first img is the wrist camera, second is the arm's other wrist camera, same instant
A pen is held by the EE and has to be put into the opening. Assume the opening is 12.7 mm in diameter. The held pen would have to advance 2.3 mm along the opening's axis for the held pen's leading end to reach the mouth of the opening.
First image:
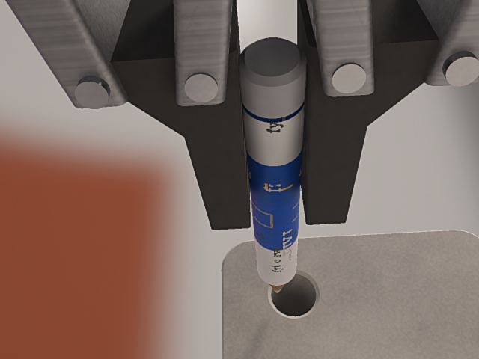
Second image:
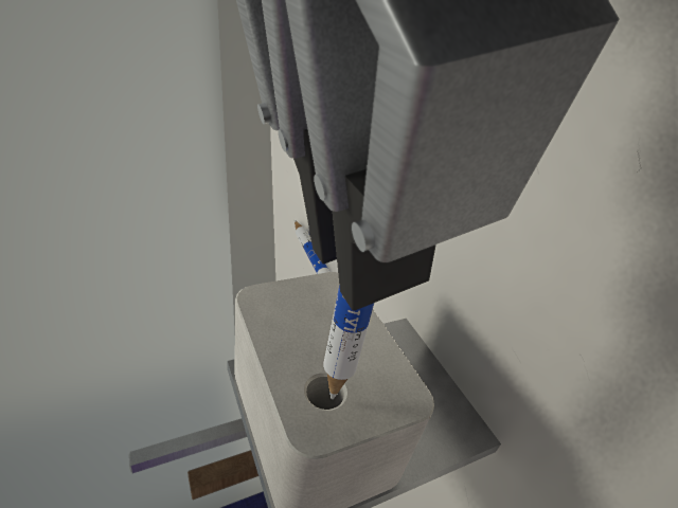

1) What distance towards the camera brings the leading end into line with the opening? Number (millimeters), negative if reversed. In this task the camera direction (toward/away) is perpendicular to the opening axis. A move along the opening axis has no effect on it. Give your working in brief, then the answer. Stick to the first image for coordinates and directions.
The first image: leading end at (277, 291), opening at (293, 293)
The second image: leading end at (332, 397), opening at (325, 390)
Let g be the gap along the axis, d the offset away from the first image's camera, and s the offset to the right in the first image
s ≈ -4.5 mm
In the first image it looks 0.3 mm out along the axis: 0.37 g + 0.93 d + 0.04 s = 0.3
In the second image it looks -1.7 mm out along the axis: 0.59 g - 0.39 d + 0.7 s = -1.7
Solving: g = 2.2 mm, d = -0.4 mm
So: -0.4
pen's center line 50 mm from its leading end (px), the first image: (275, 197)
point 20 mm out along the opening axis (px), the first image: (294, 263)
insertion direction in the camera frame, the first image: [0.07, 0.55, 0.83]
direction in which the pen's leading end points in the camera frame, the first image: [0.07, 0.55, 0.83]
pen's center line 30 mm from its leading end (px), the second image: (347, 333)
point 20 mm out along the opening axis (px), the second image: (334, 350)
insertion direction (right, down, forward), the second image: [-0.15, 0.79, 0.59]
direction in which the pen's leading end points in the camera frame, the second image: [-0.15, 0.79, 0.59]
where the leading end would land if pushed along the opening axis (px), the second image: (331, 402)
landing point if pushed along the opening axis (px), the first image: (277, 294)
